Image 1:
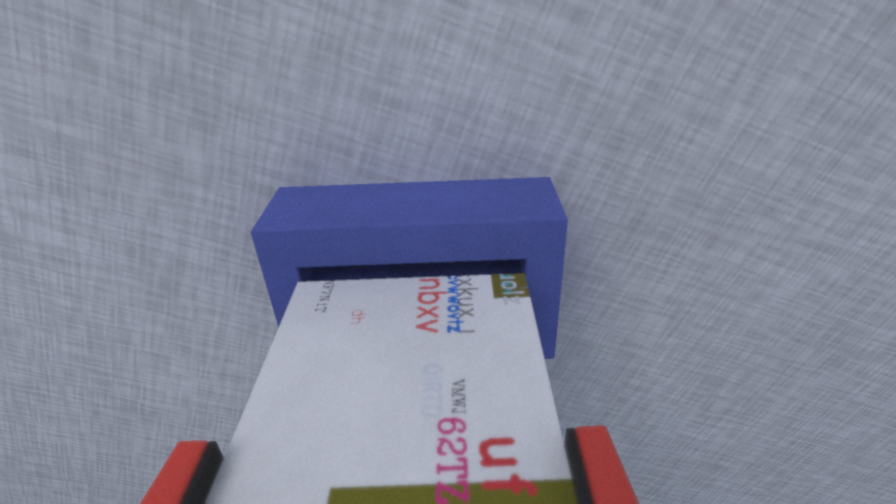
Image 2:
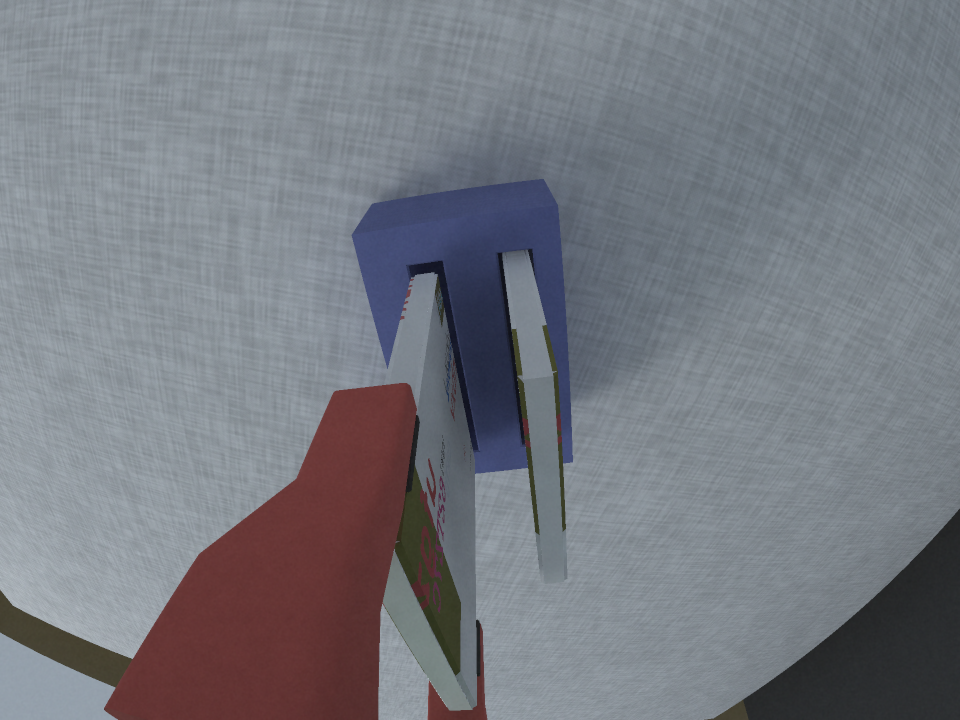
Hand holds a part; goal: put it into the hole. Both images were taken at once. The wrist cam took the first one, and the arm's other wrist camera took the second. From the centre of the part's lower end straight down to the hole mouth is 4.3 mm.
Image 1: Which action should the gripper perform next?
It's lined up and straight, so guide it straight in.
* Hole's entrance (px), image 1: (413, 277)
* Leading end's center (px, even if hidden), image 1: (412, 284)
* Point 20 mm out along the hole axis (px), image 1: (409, 316)
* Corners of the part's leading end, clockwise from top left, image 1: (301, 281), (522, 273), (521, 287), (304, 295)
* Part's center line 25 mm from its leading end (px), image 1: (407, 338)
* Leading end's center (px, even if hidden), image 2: (446, 377)
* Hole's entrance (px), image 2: (447, 369)
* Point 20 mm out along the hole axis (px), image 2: (444, 409)
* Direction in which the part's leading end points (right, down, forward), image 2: [-0.02, -0.55, 0.84]
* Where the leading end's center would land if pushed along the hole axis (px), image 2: (447, 369)
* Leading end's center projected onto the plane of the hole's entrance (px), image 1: (413, 277)
